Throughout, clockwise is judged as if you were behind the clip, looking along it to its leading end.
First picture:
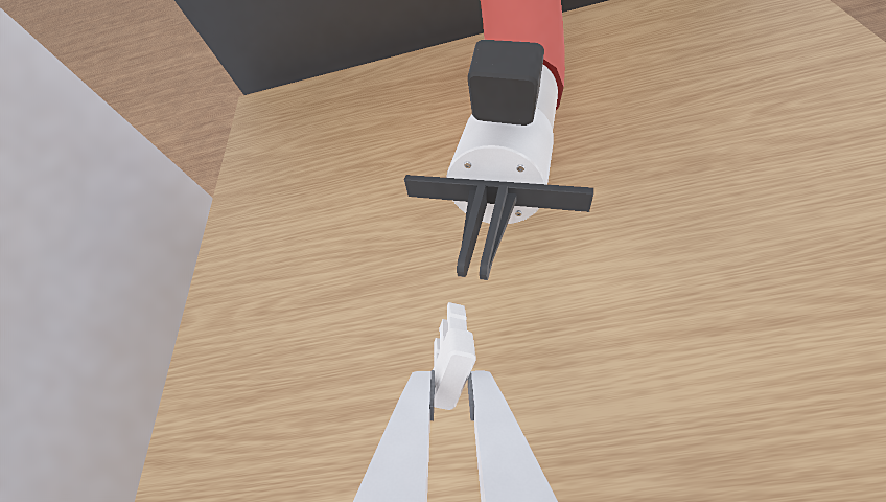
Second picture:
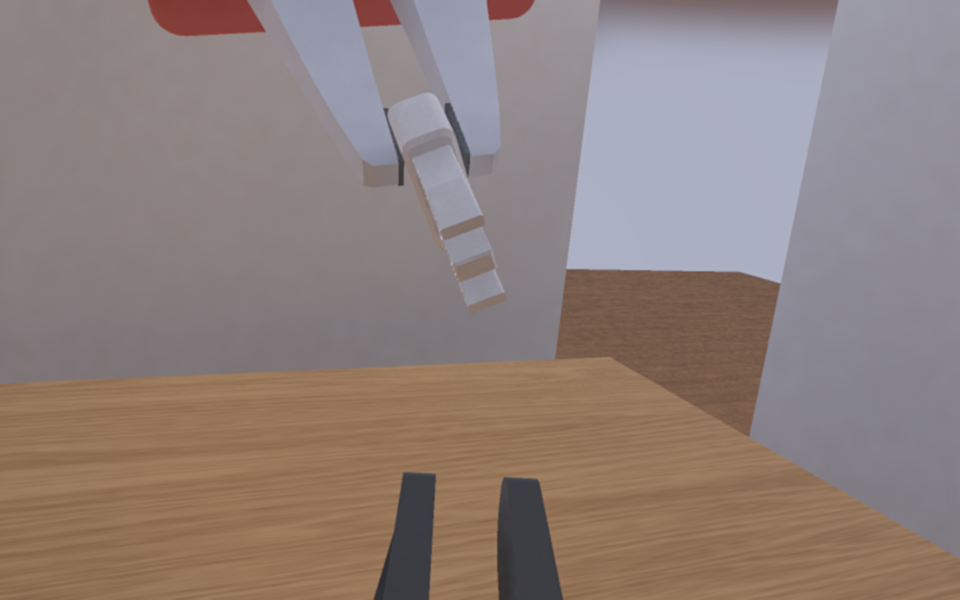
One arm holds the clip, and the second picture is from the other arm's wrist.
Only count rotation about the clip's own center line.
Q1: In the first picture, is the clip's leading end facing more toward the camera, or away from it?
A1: Away

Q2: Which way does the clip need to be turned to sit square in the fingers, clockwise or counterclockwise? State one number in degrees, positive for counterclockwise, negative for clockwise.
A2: +17

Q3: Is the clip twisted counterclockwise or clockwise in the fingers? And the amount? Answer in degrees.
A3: Clockwise, 17 deg
